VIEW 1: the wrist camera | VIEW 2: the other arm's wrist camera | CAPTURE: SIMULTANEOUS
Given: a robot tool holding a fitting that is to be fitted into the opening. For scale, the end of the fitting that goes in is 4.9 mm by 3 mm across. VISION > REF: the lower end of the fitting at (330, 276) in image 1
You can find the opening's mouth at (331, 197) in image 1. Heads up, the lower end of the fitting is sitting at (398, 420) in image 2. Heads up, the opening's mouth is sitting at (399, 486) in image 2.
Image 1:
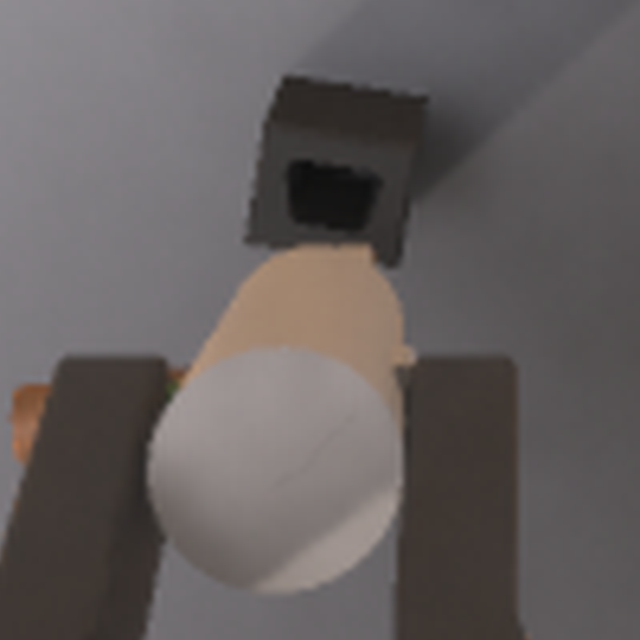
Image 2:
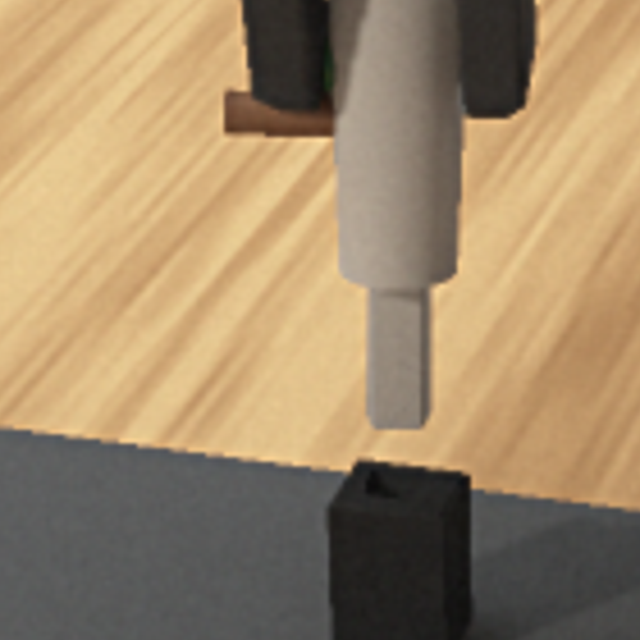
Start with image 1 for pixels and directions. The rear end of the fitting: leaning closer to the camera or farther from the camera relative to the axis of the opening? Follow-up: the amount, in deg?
closer, 4.1°

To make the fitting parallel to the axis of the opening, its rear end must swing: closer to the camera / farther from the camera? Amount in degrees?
farther, 4.1°

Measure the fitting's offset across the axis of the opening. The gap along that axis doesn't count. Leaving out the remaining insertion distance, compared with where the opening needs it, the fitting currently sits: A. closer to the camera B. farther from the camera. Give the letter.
B

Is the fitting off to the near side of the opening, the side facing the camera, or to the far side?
far

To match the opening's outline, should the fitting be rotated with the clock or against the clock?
with

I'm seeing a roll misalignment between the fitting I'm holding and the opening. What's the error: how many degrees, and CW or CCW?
15.3° CCW
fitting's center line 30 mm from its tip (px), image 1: (286, 432)
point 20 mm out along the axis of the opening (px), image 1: (301, 303)
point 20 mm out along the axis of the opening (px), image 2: (393, 244)
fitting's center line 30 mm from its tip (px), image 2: (398, 32)
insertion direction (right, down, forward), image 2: [-0.01, 0.94, 0.34]
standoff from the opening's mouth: 7.0 mm
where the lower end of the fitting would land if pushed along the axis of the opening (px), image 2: (400, 503)
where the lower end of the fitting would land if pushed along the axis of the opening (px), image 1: (339, 240)
